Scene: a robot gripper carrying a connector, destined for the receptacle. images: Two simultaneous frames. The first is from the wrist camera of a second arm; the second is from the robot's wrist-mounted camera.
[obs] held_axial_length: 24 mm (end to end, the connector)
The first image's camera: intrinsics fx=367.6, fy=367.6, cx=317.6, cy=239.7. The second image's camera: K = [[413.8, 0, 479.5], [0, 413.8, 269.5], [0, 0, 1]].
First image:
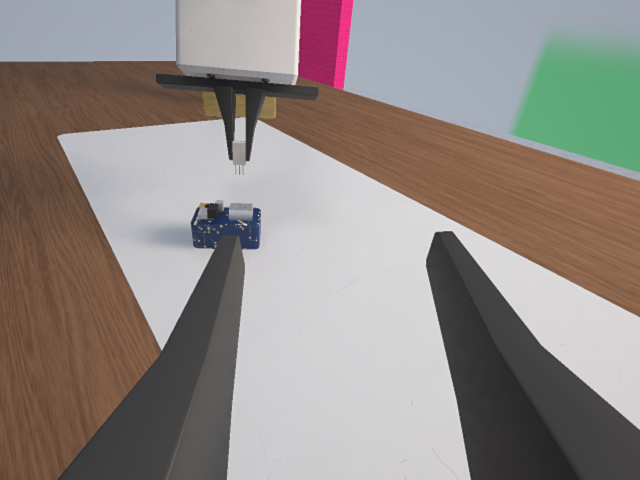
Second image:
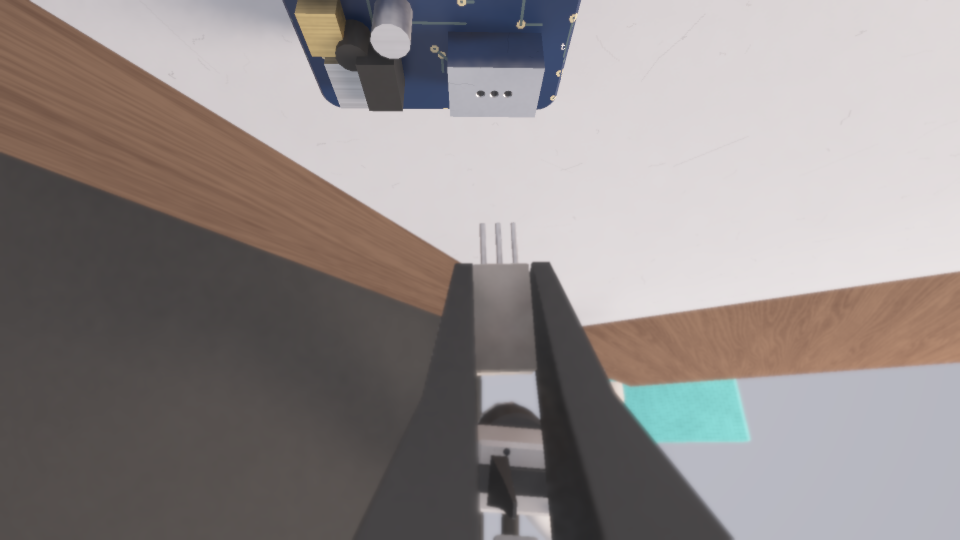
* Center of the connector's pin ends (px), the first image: [239, 174]
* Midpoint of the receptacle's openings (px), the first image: [241, 206]
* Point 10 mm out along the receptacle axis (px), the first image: [240, 194]
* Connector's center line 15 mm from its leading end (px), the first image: [239, 154]
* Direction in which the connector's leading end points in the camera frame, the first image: [-0.10, 0.84, 0.54]
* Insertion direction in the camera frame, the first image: [-0.08, 0.84, 0.53]
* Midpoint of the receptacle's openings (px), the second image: [494, 94]
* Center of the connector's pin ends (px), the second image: [497, 223]
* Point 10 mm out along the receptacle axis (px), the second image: [495, 137]
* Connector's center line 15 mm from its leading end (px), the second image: [502, 311]
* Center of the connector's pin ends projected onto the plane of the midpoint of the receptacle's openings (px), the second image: [493, 99]
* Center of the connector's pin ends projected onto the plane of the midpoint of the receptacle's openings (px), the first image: [240, 207]
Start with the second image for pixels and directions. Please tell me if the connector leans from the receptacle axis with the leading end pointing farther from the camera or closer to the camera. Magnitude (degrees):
0.4° closer
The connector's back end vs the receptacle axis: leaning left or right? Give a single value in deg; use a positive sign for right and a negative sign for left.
0.8
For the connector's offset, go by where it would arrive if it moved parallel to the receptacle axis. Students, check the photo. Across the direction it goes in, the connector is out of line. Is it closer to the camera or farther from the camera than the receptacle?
Farther
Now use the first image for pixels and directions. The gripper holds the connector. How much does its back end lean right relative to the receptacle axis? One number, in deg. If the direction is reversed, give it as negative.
0.8
